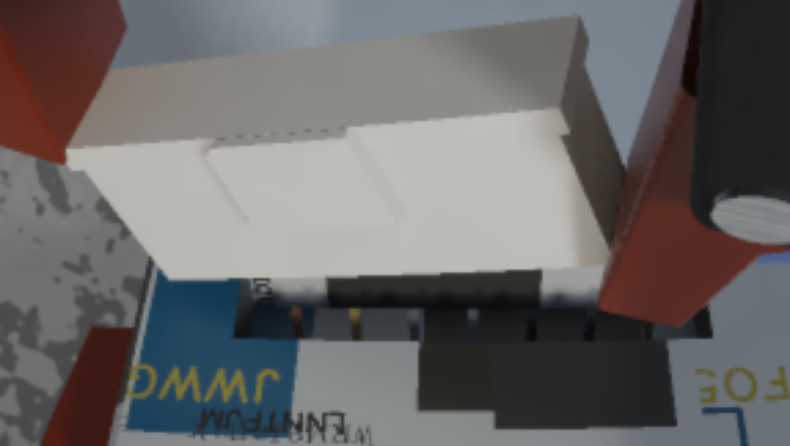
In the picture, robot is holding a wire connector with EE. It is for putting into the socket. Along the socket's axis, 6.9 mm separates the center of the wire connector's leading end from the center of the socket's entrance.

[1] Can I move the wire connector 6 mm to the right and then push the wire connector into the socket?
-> No. Swing the wire connector's rear end 19 degrees to the right, pivoting on its leading end. Roll it 12 degrees anticlockwise, as seen from its rear end. Then make that move, and guide it straight in.
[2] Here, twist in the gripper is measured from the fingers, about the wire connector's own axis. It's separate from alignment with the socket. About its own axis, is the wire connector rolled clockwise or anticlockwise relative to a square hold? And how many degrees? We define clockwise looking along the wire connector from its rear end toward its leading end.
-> 2 degrees anticlockwise
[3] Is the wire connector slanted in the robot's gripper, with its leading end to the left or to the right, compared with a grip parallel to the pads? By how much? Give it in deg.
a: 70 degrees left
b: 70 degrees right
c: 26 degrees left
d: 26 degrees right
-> d
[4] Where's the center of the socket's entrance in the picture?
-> (473, 300)
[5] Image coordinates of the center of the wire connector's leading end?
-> (387, 237)
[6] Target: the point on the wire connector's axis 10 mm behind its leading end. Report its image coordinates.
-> (326, 136)
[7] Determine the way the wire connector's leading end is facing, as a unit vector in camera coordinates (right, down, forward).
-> [0.33, 0.74, 0.58]
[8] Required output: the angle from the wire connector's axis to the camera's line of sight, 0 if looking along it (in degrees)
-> 46
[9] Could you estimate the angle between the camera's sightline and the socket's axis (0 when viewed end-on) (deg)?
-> 38
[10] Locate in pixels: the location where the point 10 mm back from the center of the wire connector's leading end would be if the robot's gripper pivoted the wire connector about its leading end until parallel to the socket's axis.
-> (380, 129)
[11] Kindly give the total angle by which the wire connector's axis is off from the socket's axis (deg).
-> 19
